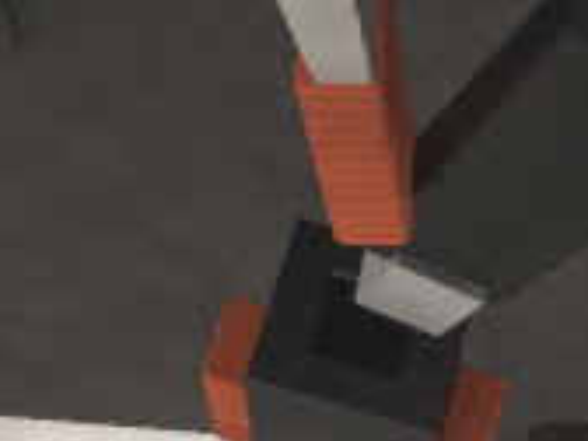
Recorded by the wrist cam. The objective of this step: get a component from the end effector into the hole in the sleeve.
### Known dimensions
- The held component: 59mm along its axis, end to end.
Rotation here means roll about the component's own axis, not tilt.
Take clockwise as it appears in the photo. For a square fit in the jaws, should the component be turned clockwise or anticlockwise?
anticlockwise
